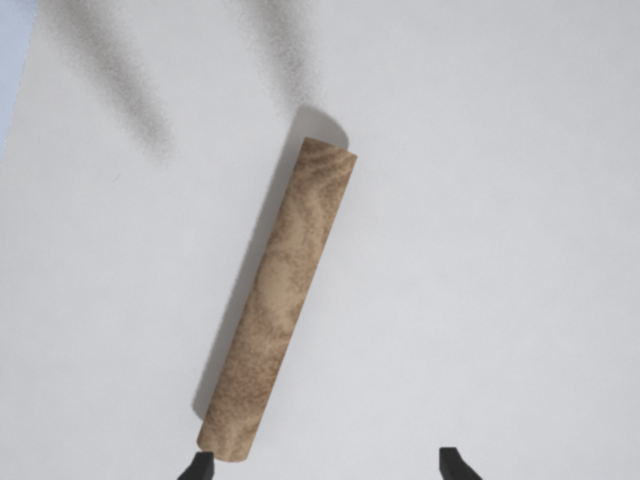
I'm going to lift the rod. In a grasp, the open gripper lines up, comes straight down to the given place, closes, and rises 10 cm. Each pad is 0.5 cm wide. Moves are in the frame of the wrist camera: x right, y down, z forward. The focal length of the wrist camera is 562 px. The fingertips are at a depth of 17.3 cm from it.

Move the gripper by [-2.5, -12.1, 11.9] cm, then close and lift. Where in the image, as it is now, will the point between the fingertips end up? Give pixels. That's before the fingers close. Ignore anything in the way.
[276, 137]

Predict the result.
A finger catches its edge, and pushes it aside.
